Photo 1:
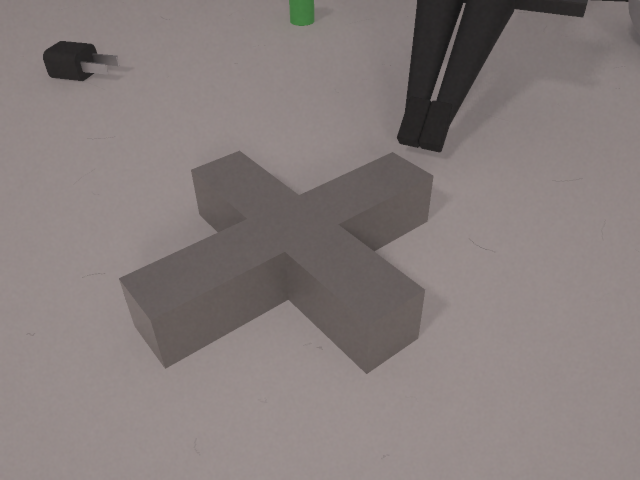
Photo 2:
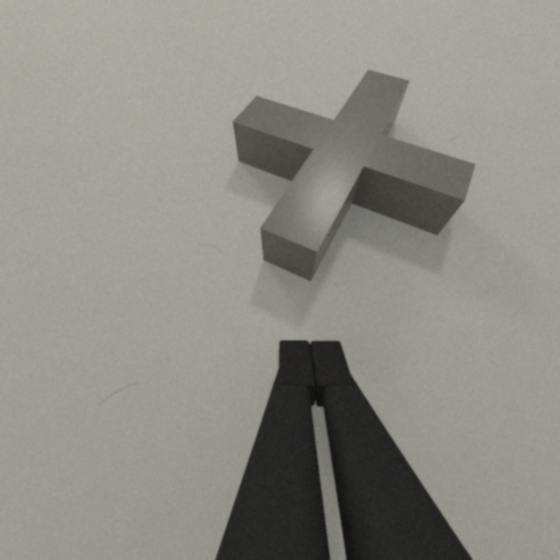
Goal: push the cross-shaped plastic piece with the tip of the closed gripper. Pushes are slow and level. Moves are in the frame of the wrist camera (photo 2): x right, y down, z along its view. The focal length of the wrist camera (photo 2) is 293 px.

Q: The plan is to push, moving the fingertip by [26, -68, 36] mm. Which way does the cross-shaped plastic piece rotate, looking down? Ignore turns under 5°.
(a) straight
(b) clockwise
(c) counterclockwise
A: a

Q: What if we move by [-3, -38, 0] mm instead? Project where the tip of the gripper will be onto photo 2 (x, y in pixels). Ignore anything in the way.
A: [300, 240]

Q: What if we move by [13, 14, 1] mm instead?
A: [346, 388]

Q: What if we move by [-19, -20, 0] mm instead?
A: [255, 293]

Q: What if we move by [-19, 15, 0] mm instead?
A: [254, 393]

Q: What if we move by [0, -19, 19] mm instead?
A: [304, 293]

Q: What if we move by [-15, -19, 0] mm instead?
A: [266, 295]
